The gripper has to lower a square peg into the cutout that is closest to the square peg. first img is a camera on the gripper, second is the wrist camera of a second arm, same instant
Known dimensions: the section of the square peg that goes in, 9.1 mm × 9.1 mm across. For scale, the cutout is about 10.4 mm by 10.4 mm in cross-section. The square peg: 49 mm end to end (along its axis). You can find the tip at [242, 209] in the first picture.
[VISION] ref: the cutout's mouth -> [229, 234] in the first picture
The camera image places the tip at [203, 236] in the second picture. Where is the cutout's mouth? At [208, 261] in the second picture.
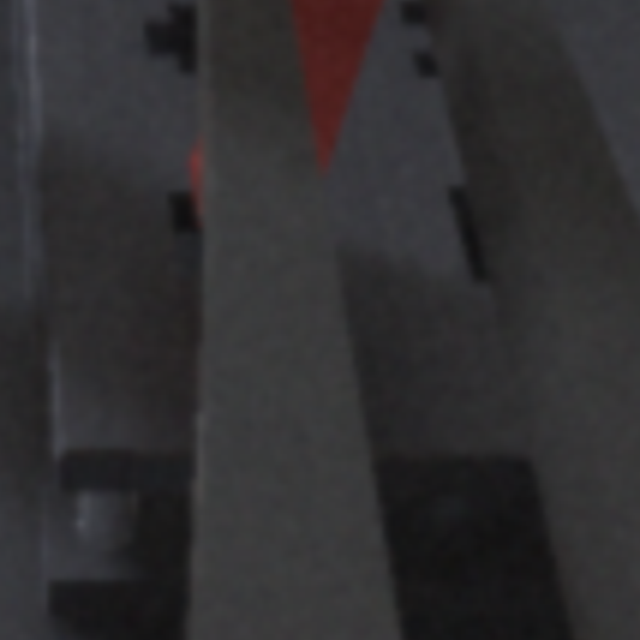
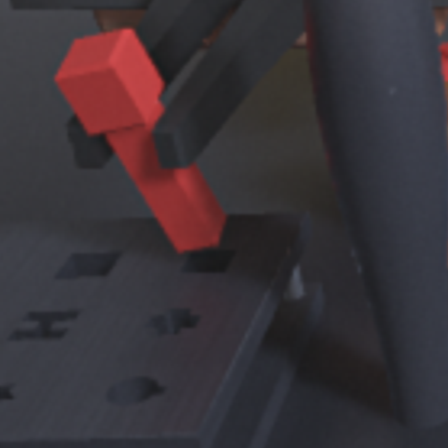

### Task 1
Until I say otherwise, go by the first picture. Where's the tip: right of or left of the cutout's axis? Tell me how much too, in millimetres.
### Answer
right, 0.8 mm
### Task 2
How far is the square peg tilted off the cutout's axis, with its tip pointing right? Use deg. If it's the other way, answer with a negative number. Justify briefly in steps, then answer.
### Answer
Tip at [242, 209]
20 mm back along its center line: [304, 16]
If it were straight, that would be at [266, 47]
The difference has a component of 33.5 px right
At about 12.13 px/mm, that's 33.5 / 12.13 = 2.8 mm
Its top leans asin(2.8 / 20) = 8° that way, so its tip points left
Answer: -8
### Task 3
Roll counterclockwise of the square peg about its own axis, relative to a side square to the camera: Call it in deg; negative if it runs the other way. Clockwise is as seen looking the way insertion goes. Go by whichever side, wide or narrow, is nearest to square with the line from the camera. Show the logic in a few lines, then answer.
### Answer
Across its tip, its midline runs from [199, 201] to [285, 217]
Square to the camera, that would run from [200, 194] to [285, 224]
So it's rolled about 17° counterclockwise
Answer: +17
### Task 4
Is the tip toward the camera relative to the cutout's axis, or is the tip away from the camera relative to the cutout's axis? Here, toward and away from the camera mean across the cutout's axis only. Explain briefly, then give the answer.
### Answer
The first picture: tip at [242, 209], cutout at [229, 234]
The second picture: tip at [203, 236], cutout at [208, 261]
Let g be the gap along the axis, d the offset away from the first picture's camera, and s the offset to the right in the first picture
s ≈ 0.8 mm
In the first picture it looks 2.4 mm out along the axis: 0.66 g + 0.75 d = 2.4
In the second picture it looks 5.6 mm out along the axis: 0.9 g - 0.36 d + 0.25 s = 5.6
Solving: g = 5.4 mm, d = -1.5 mm
Answer: toward
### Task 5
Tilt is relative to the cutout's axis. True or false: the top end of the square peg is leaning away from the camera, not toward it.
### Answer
True
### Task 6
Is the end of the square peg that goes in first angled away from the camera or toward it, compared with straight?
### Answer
toward
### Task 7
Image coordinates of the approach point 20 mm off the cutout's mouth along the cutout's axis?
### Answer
[252, 78]
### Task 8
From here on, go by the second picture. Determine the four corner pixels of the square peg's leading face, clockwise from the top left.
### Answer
[192, 227], [224, 221], [215, 245], [183, 251]
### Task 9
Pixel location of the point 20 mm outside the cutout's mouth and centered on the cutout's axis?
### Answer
[190, 177]
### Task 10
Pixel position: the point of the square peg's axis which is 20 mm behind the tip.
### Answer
[161, 165]
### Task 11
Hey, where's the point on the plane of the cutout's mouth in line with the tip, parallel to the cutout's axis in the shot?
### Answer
[208, 257]
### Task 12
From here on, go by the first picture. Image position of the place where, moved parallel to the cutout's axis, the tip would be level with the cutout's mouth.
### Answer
[236, 248]
